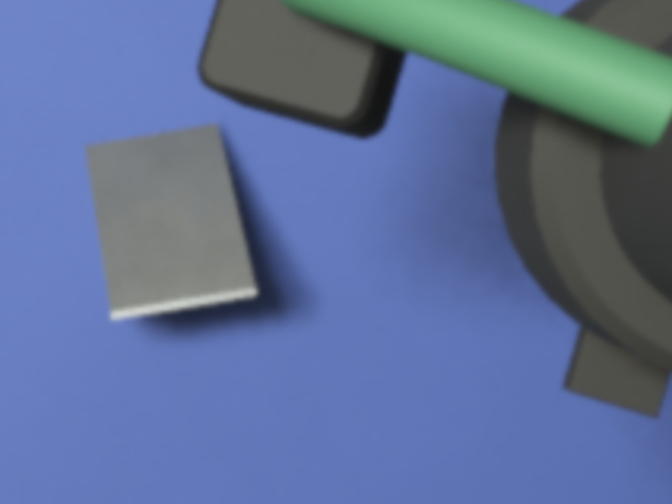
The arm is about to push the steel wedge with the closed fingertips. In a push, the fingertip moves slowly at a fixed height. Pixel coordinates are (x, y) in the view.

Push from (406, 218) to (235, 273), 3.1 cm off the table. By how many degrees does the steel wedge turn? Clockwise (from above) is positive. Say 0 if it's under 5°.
14
